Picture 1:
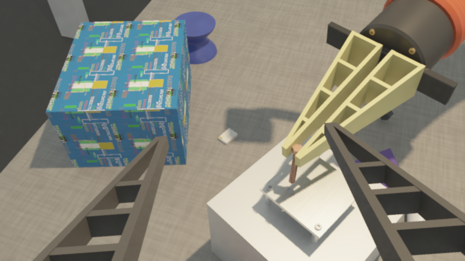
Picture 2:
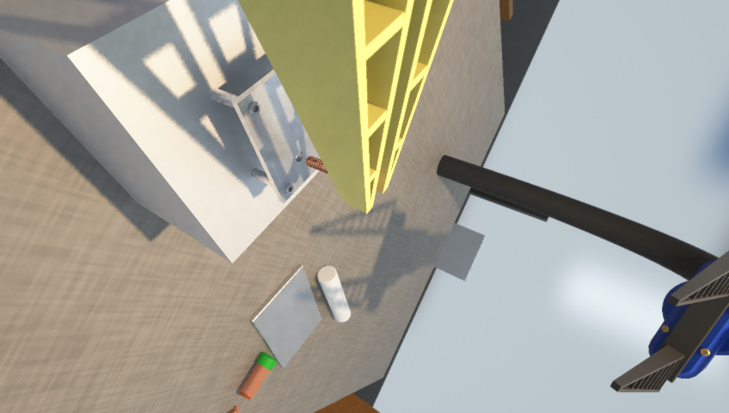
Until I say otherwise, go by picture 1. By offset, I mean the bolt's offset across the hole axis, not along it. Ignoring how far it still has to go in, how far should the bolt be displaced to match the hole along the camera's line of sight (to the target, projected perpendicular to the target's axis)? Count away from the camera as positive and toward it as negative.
-2.9 mm
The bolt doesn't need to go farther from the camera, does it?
No, it doesn't.
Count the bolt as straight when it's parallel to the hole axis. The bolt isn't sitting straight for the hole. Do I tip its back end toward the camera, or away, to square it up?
Toward
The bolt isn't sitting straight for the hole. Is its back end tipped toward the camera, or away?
Away
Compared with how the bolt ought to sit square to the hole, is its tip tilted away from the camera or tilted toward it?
Toward it
